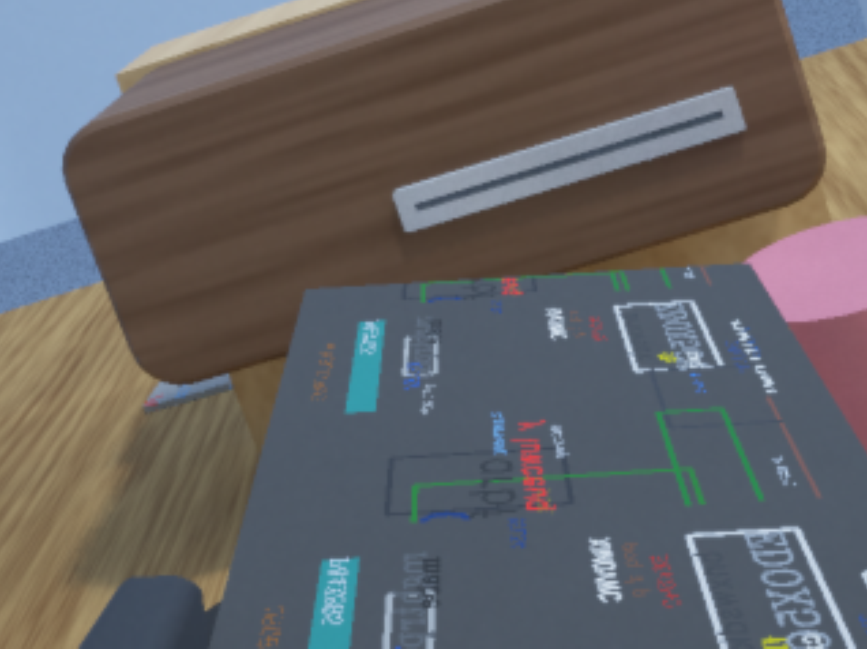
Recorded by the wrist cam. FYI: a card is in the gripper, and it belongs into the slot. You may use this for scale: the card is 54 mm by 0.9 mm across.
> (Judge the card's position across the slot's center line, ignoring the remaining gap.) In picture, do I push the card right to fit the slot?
Yes

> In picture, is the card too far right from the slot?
No

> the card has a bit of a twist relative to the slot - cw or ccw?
cw

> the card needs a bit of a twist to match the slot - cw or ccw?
ccw

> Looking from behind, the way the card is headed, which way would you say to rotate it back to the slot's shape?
Counterclockwise.

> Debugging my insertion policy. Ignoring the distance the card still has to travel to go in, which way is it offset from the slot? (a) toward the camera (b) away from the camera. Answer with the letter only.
a

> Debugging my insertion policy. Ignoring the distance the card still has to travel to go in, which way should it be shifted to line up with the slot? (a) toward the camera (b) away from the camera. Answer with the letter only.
b

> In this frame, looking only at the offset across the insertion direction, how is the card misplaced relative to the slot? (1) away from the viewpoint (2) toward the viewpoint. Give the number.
2

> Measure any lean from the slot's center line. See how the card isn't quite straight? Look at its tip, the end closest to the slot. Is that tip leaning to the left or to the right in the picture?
Left
